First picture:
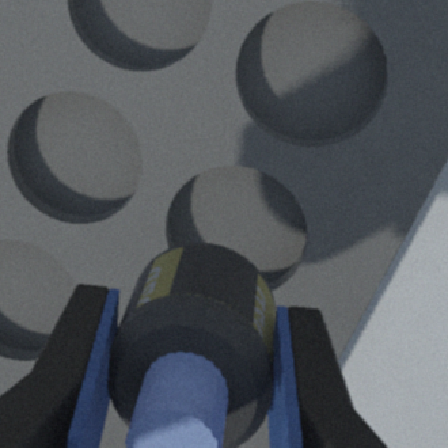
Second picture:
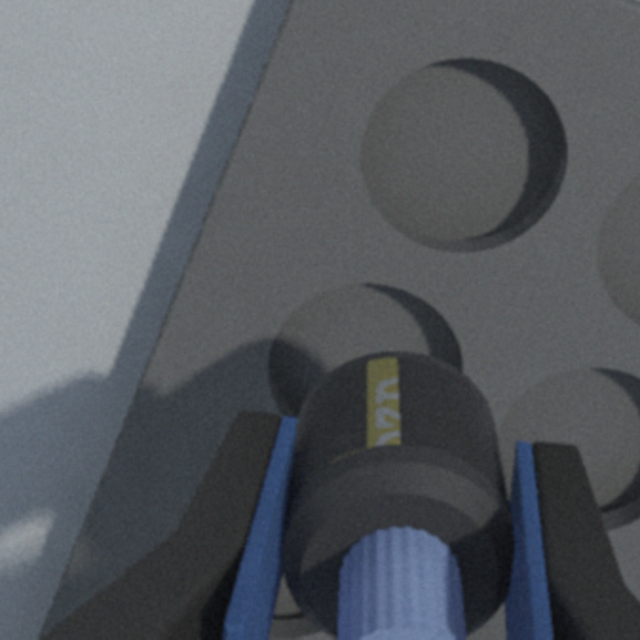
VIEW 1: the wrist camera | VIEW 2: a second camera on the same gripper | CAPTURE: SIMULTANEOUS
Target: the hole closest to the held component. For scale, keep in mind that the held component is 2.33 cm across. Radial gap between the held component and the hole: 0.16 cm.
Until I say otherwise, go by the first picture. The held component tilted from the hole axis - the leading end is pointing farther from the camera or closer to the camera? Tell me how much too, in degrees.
Farther, 1°

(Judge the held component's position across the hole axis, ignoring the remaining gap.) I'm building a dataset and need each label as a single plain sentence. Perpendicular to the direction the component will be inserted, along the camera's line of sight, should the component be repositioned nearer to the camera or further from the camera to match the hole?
It should be repositioned nearer to the camera.

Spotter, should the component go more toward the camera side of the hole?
Yes
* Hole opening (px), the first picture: (235, 233)
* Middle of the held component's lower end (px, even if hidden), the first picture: (204, 303)
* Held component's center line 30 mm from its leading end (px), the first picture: (178, 423)
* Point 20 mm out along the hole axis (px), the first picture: (225, 288)
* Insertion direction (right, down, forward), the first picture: [0.16, -0.20, 0.97]
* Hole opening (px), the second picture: (365, 372)
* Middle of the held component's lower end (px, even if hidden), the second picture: (395, 428)
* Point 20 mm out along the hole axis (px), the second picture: (365, 465)
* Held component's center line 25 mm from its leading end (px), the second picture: (400, 589)
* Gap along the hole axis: 18.4 mm
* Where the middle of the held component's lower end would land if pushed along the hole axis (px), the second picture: (391, 346)
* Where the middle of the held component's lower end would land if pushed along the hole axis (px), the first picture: (216, 251)
